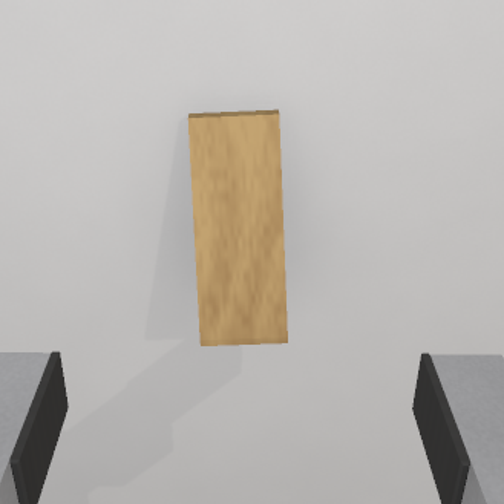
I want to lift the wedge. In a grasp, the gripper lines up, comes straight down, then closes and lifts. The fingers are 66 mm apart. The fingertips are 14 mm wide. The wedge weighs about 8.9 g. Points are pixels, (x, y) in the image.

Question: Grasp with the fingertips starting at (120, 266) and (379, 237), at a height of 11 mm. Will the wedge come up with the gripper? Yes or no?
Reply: Yes
